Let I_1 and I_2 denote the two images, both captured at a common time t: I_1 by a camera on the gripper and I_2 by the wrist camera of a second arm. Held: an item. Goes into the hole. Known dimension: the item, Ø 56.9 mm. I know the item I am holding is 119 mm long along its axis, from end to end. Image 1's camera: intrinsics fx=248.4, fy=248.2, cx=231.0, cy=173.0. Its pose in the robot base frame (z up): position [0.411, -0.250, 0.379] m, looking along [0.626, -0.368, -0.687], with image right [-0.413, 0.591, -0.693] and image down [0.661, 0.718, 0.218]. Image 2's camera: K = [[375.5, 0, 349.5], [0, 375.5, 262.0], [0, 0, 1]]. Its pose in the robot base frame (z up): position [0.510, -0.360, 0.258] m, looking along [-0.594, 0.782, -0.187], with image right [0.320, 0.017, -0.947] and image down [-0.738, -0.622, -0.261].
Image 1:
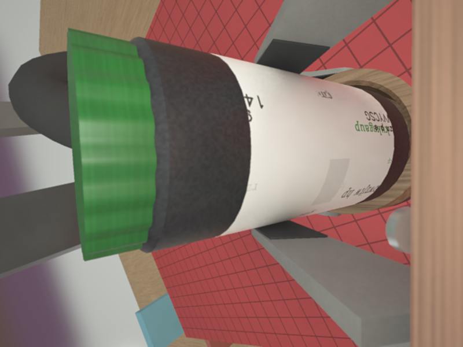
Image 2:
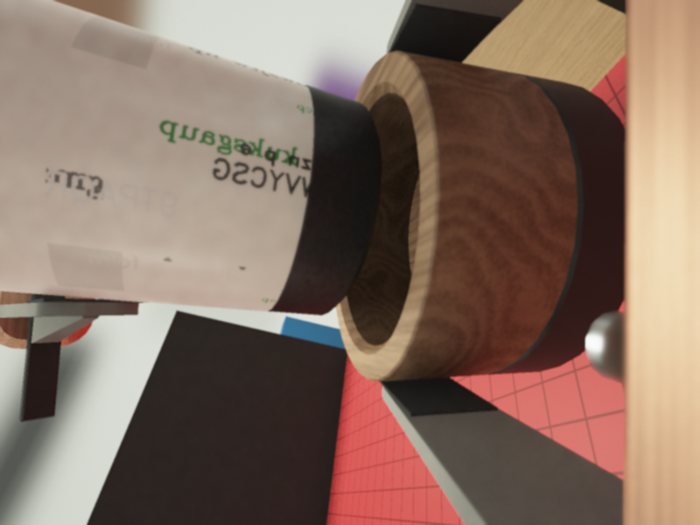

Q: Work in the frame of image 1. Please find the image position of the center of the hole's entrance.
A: [340, 142]

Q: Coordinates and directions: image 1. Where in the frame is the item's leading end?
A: [347, 147]

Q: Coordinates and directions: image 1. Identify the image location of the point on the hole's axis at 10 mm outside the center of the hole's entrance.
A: [331, 140]

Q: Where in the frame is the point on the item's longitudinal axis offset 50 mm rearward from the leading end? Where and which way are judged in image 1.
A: [277, 148]

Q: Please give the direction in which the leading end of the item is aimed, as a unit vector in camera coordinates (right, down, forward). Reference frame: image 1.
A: [0.83, -0.06, 0.55]

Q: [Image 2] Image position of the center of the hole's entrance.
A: [363, 222]

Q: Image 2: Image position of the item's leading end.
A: [335, 212]

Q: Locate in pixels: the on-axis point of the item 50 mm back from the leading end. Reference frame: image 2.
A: [126, 171]

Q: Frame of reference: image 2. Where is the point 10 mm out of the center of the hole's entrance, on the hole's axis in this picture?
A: [325, 220]

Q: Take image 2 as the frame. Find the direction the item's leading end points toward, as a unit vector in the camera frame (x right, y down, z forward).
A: [0.91, 0.13, 0.39]

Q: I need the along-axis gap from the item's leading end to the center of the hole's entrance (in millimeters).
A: 6 mm

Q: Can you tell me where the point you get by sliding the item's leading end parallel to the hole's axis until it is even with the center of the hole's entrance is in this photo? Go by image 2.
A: [356, 213]

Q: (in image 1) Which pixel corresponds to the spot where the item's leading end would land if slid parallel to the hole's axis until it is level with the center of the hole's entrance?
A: [352, 148]

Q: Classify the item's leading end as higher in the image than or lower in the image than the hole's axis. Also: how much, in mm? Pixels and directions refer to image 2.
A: higher, 2 mm

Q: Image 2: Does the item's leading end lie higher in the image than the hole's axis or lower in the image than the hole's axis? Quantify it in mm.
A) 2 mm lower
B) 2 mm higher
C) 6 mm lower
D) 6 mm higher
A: B

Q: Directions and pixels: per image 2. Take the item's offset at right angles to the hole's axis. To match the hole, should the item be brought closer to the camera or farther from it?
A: Closer

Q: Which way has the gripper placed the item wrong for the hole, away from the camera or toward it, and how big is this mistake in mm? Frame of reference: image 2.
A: Away from the camera, 8 mm.

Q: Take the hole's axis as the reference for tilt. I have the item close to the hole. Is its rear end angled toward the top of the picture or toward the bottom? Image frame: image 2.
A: Top

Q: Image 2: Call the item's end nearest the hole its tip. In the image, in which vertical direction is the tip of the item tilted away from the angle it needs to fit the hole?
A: Down

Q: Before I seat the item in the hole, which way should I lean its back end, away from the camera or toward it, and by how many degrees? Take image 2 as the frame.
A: Away from the camera, by 7 degrees.

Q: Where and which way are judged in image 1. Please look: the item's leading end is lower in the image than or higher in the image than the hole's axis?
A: lower

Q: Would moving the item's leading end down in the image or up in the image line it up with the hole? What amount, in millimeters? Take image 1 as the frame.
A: up, 2 mm

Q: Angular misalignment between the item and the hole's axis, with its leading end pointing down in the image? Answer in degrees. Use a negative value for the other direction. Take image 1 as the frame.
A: -7

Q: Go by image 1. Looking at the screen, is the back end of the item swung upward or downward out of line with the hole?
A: downward
